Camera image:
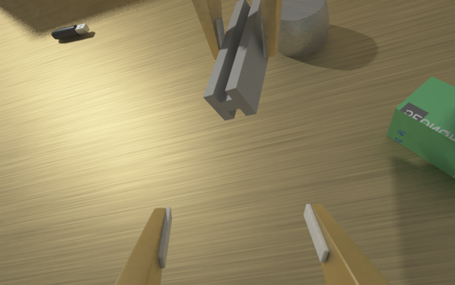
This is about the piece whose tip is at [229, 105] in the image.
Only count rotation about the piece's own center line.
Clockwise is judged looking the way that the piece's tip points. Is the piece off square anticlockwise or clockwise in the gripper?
clockwise
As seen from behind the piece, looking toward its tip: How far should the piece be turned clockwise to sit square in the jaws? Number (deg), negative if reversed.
-18
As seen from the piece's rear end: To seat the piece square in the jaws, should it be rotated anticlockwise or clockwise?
anticlockwise
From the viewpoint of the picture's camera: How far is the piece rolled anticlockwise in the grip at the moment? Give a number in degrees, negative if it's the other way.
18
